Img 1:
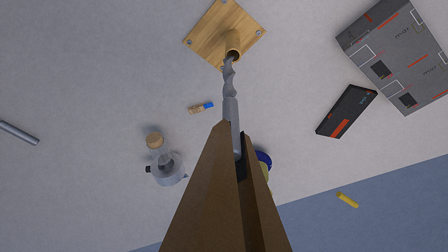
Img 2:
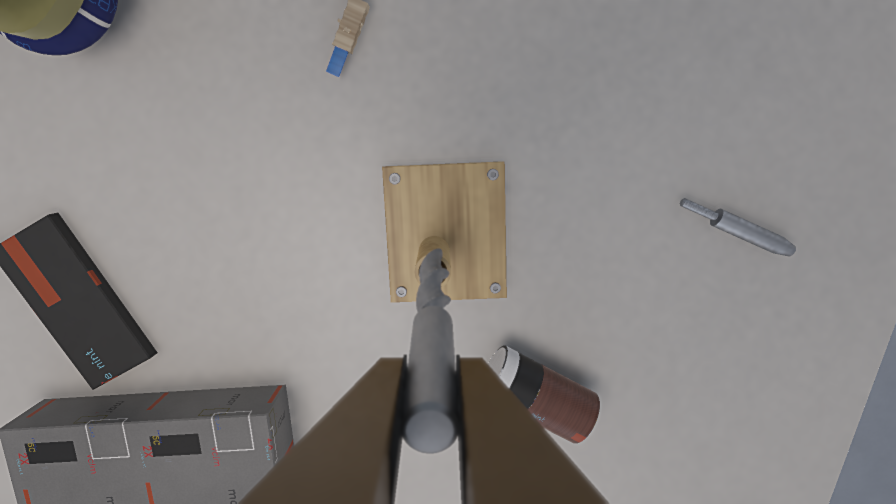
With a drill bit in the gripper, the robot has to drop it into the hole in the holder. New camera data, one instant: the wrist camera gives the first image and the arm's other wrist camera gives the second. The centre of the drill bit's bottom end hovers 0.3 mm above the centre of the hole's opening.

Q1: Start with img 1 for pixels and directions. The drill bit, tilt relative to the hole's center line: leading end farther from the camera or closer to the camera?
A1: Farther

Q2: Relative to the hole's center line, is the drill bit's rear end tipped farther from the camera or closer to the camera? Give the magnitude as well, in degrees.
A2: 2° closer

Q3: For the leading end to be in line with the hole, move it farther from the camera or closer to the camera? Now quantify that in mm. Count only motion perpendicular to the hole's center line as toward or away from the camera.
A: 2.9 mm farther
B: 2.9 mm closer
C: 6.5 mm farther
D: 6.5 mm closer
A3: B
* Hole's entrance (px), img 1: [233, 55]
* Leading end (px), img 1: [228, 58]
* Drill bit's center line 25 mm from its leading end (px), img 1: [229, 73]
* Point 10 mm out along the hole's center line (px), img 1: [232, 61]
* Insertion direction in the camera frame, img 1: [0.03, -0.70, 0.71]
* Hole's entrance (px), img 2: [432, 272]
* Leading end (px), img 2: [434, 260]
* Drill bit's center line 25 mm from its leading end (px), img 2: [434, 280]
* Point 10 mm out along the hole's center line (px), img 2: [432, 278]
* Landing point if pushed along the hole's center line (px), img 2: [434, 260]
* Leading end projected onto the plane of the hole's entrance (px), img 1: [228, 58]
